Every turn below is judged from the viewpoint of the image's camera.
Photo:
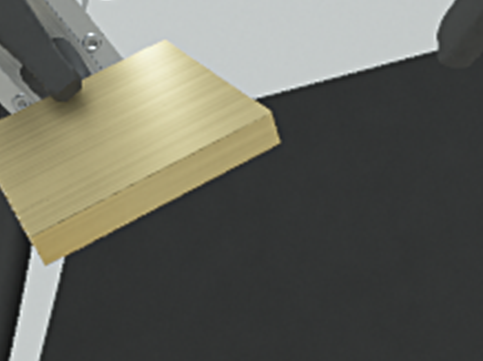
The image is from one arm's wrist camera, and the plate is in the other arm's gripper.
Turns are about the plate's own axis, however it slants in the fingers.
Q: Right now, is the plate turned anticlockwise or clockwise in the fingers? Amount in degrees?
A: Clockwise, 16°
